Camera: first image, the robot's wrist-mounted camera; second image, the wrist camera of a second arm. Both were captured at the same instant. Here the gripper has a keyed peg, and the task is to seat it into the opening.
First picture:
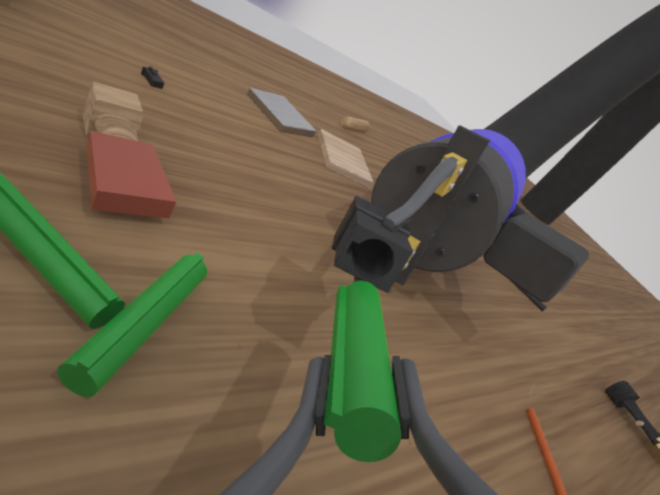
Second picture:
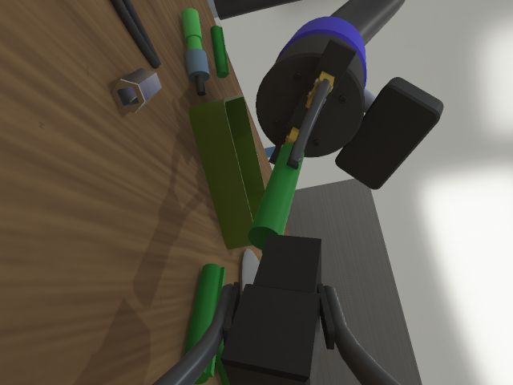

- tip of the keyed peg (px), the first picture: (360, 298)
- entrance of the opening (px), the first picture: (373, 259)
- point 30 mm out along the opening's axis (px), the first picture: (377, 295)
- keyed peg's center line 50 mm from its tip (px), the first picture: (365, 396)
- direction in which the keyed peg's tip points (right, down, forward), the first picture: [0.06, -0.29, 0.95]
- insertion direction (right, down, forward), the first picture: [0.07, -0.29, 0.96]
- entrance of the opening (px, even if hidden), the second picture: (296, 257)
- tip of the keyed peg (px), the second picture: (264, 239)
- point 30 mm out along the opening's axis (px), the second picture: (307, 203)
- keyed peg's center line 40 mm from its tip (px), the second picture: (284, 176)
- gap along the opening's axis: 5.3 mm
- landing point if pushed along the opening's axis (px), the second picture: (260, 249)
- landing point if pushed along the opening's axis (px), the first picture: (360, 292)

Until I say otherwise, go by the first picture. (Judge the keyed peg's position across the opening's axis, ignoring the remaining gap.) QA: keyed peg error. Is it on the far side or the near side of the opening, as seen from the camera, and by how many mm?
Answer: Far side, 11.4 mm

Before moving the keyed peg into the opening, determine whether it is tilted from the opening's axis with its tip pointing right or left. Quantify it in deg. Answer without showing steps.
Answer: left, 1 deg

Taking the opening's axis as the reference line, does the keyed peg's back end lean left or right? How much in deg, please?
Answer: right, 1 deg

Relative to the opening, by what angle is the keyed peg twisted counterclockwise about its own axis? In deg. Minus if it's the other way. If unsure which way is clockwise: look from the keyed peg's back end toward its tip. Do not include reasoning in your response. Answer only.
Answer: 2
